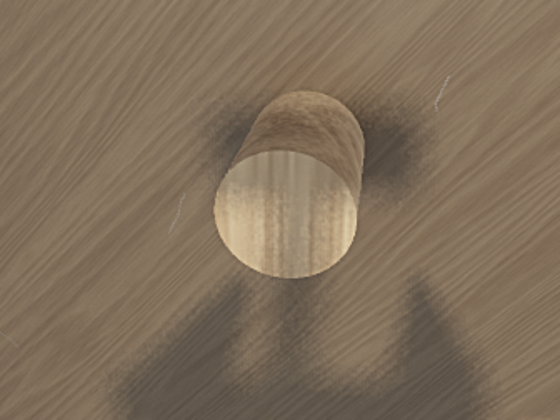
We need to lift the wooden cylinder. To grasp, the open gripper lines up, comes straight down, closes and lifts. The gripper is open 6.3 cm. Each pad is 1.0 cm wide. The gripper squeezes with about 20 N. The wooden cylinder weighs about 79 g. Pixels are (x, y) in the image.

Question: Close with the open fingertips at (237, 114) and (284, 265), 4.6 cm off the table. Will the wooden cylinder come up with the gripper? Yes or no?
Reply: Yes
